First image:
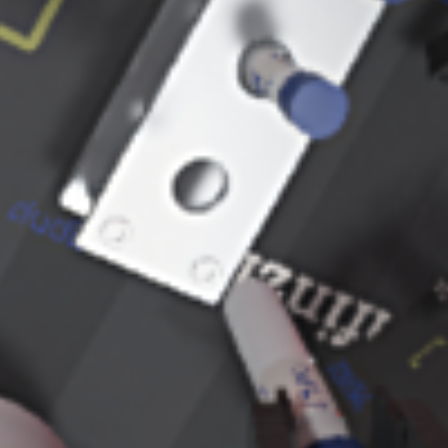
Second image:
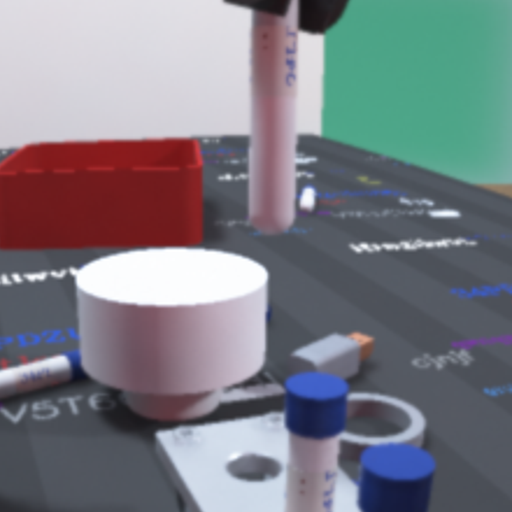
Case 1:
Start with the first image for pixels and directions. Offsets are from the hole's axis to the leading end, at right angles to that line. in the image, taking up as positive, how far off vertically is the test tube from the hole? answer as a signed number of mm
-1 mm

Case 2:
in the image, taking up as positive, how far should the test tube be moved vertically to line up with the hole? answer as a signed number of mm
+1 mm

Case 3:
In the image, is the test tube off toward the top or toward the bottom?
Bottom

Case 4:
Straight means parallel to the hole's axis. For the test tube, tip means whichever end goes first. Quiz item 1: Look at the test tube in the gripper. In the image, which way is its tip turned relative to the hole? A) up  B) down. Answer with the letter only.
A

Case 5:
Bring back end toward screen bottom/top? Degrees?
Toward screen top, 3.7°

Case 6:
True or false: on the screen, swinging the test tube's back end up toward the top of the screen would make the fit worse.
False

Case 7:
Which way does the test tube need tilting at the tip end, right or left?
Left

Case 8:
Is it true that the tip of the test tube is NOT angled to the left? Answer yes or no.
yes

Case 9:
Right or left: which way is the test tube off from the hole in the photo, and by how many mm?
Left, 5 mm
